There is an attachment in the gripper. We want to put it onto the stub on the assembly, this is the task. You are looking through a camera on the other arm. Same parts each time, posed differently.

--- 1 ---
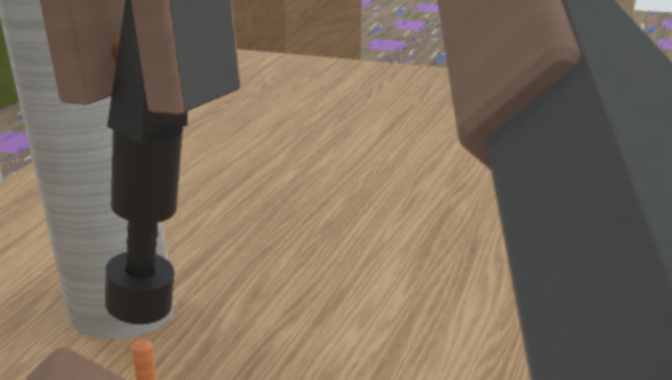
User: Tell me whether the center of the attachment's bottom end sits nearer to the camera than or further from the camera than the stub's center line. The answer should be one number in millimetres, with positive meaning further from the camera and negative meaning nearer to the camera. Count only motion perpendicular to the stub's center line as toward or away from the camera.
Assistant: 1.4
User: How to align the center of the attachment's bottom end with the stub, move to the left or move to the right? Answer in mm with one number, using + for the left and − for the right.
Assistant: 0.4
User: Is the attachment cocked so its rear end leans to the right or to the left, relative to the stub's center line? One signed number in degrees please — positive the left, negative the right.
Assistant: -8
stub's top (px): x=141, y=342

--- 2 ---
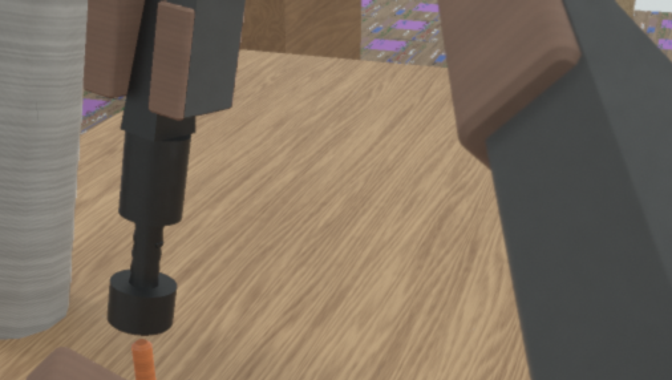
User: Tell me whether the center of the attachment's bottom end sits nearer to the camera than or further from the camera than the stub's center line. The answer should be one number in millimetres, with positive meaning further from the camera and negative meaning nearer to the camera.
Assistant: 1.1
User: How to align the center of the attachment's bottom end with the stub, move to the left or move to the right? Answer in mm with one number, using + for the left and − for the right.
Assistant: 0.3
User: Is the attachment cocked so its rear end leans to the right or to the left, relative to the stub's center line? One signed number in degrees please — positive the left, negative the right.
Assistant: -11
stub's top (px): x=141, y=342

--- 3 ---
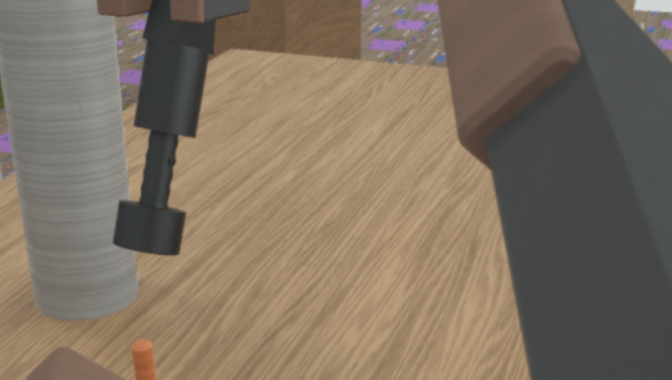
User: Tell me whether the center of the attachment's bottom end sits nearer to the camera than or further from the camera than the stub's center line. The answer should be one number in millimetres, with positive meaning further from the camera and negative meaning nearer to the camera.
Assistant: 5.2
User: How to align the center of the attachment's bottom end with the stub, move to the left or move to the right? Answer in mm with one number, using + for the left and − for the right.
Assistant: 3.7
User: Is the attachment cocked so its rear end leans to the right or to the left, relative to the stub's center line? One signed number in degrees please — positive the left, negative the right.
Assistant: -15
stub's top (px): x=141, y=342

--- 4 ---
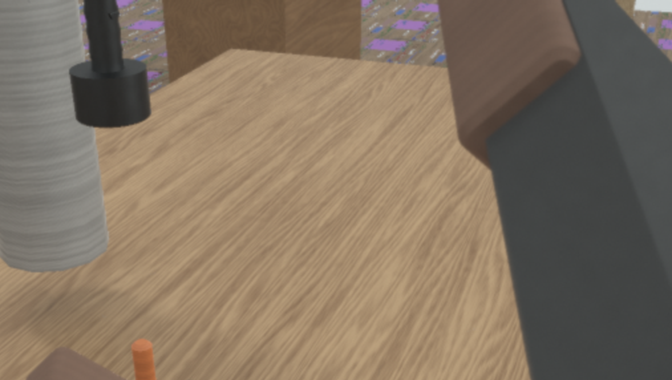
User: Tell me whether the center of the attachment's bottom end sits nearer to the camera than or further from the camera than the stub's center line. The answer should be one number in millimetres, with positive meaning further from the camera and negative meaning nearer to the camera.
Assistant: 0.0
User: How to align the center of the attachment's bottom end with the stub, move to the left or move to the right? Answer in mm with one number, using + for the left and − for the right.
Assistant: 0.0
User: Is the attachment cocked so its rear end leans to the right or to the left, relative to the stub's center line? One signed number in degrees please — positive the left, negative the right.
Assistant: 0
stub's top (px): x=141, y=342

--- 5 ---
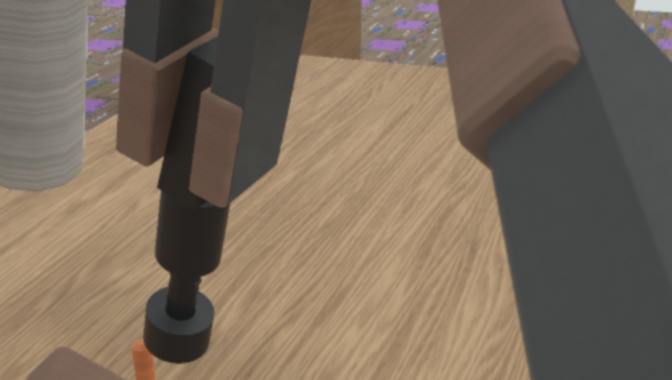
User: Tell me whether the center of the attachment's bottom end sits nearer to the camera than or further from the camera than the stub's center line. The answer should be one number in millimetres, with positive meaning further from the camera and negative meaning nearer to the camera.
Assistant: -5.0
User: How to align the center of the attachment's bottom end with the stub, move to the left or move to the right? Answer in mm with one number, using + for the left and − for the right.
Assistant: 8.5
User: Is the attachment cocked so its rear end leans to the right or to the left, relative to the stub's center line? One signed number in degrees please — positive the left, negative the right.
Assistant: -9
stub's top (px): x=141, y=342
